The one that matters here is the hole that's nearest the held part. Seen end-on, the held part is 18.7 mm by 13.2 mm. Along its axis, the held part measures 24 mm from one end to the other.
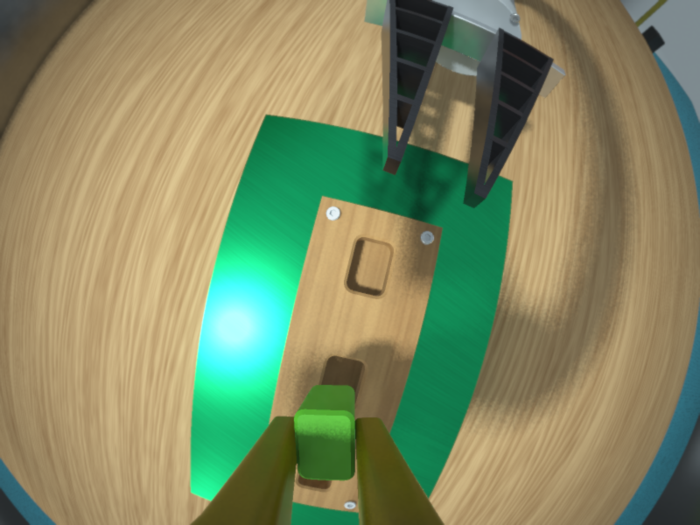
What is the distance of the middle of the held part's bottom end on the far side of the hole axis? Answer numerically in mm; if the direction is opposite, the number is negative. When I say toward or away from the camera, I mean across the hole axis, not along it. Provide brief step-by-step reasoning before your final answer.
Leading end at (332, 413), hole at (341, 383)
Gap along the axis ≈ 18.0 mm
Pushed straight in, it lands at (333, 391)
Its miss has a component of 7.6 px away from the camera
Scale that way ≈ 2.5 px/mm
Offset = 7.6 / 2.5 = 3.0 mm
Answer: 3.0
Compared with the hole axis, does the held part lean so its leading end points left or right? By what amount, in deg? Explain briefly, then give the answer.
Leading end at (332, 413)
20 mm back along its center line: (326, 441)
If it were straight, that would be at (331, 449)
The difference has a component of 5.3 px left
At about 4.31 px/mm, that's 5.3 / 4.31 = 1.2 mm
Its rear end leans asin(1.2 / 20) = 3° that way, so its leading end points right
Answer: Right, 3°
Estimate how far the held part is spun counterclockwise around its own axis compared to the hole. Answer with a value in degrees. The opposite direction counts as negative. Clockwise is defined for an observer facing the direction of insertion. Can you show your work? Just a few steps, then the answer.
Across its leading end, its midline runs from (314, 412) to (351, 413)
Matched to the hole, that would run from (314, 408) to (351, 417)
So it's rolled about 14° counterclockwise
Answer: 14
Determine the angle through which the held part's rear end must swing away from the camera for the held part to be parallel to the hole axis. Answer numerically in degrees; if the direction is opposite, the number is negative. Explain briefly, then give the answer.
If it were straight, the held part would be seen about 27° from end-on
It's seen about 21° from end-on
Its rear end leans 27 - 21 = 6° towards the camera, so its leading end points away from the camera
Answer: 6
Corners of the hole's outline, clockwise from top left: (328, 354), (367, 363), (353, 410), (316, 402)
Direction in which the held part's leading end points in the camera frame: [0.02, 0.19, 0.98]
